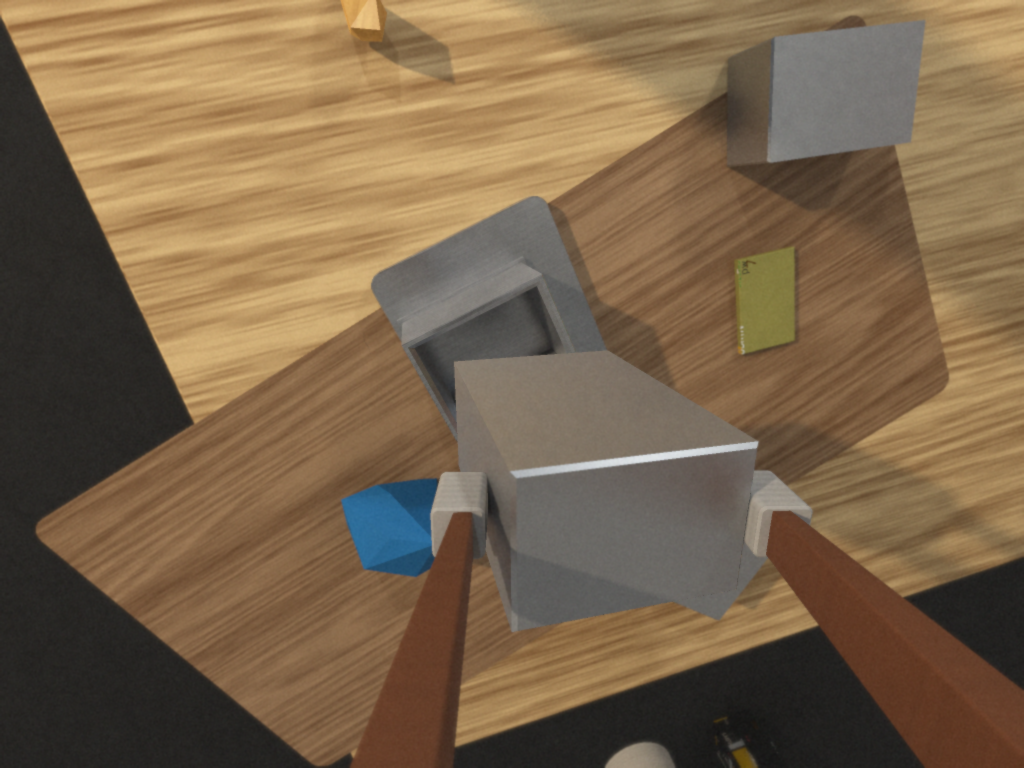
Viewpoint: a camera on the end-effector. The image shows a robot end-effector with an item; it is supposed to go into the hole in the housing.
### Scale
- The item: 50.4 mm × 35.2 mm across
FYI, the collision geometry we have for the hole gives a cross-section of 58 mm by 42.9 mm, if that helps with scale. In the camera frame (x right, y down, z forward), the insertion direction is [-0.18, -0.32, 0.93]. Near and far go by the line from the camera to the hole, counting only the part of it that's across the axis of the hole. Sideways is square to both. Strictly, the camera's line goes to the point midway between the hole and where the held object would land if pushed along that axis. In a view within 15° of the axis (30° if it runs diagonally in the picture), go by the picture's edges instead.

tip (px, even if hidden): [532, 406]
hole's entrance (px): [498, 361]
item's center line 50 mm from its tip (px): [588, 477]
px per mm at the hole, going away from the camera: 2.2
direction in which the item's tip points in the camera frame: [-0.23, -0.30, 0.92]
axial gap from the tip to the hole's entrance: 60.0 mm
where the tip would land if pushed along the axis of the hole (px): [502, 356]
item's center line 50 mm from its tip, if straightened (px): [578, 482]
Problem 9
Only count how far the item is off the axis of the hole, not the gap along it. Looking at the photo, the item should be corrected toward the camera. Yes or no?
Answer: No
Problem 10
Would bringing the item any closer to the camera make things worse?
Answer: Yes
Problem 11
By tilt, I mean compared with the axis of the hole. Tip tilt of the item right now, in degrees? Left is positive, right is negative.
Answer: +3°
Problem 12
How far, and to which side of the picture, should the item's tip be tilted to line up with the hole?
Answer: 3° to the right
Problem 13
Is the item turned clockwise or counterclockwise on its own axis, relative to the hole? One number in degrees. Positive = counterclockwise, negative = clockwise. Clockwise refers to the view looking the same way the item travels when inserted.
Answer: -25
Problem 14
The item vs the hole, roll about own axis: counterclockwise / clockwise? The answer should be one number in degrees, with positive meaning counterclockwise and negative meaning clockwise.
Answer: -25
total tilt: 3°
